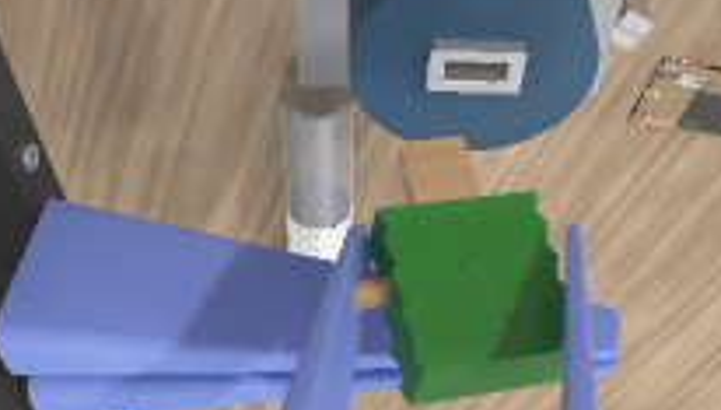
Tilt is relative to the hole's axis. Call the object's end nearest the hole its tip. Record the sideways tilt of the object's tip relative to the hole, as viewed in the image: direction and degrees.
Left, 10°
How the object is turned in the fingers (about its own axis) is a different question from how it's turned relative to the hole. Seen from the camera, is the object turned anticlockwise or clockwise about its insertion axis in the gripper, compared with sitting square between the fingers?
Clockwise
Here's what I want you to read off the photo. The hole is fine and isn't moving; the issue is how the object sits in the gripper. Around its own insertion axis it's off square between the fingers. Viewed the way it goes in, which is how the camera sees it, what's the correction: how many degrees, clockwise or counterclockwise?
17 degrees counterclockwise
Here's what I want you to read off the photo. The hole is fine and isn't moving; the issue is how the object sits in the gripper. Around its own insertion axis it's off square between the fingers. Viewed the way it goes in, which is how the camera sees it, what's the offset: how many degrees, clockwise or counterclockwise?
17 degrees clockwise
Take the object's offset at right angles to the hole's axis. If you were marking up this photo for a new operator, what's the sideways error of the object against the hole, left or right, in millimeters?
Left, 7.7 mm
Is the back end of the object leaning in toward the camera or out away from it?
away
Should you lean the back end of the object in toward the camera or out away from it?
toward
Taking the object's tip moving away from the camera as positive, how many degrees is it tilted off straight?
-9°
